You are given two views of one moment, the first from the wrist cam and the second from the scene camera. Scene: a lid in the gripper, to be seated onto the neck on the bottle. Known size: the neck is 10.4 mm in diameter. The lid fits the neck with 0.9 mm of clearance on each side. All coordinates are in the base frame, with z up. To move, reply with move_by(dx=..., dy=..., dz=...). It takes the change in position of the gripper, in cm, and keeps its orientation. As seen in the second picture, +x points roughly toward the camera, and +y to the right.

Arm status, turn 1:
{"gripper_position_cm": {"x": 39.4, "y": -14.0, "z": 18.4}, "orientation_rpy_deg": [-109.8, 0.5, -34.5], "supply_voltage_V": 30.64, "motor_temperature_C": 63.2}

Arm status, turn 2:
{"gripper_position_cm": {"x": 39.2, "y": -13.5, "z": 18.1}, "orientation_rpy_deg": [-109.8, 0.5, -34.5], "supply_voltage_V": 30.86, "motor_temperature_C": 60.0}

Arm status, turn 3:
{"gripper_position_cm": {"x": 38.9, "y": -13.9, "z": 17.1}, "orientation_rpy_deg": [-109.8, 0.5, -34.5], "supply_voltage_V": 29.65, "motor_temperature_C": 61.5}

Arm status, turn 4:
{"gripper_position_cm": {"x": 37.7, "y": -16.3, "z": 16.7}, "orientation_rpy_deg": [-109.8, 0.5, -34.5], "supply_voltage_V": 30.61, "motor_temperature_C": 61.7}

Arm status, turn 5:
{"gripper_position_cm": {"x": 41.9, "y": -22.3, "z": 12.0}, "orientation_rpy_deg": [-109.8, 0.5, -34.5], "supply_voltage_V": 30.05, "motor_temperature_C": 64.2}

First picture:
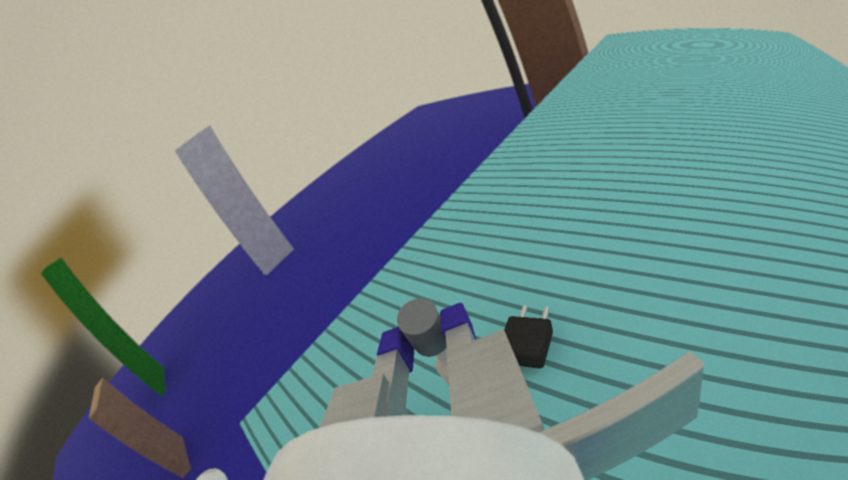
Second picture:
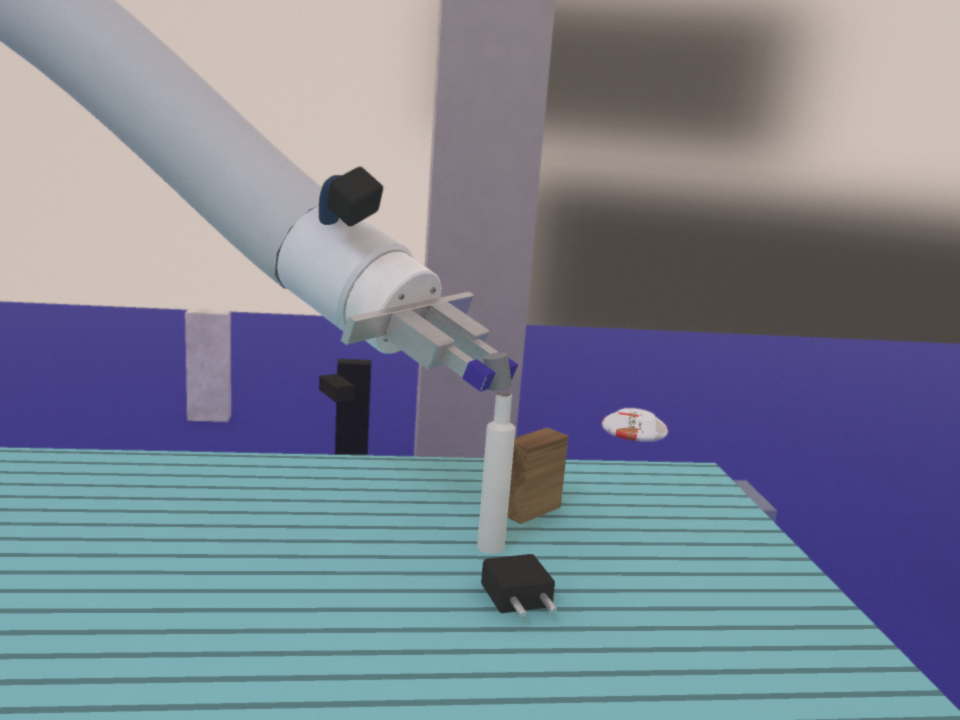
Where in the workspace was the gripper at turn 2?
{"x": 39.2, "y": -13.5, "z": 18.1}
